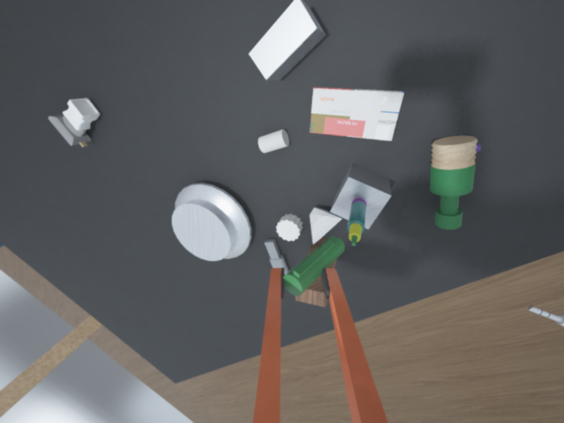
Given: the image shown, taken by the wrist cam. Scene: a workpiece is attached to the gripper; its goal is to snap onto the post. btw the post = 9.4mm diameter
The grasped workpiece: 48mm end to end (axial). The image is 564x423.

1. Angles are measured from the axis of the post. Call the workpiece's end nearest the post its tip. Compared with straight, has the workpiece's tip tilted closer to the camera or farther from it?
Farther from the camera.
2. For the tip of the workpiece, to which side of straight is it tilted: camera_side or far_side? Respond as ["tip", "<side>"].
["tip", "far_side"]
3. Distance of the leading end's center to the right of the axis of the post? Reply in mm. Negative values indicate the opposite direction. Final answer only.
-11.6
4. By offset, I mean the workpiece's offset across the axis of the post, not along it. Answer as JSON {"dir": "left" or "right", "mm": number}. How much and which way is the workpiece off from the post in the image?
{"dir": "left", "mm": 11.6}
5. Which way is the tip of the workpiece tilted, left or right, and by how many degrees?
Right, 21 degrees
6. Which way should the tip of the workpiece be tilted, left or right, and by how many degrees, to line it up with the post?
Left, 21 degrees
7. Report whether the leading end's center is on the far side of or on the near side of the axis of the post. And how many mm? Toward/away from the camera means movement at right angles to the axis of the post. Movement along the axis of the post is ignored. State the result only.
Near side, 8.3 mm
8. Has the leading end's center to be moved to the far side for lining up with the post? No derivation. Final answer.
Yes
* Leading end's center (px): [336, 244]
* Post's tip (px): [353, 244]
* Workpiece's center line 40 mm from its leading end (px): [301, 276]
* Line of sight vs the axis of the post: 36°
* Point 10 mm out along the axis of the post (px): [352, 252]
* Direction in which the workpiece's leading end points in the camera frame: [0.64, -0.35, 0.68]
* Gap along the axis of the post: 15.8 mm
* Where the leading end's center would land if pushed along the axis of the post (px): [339, 232]
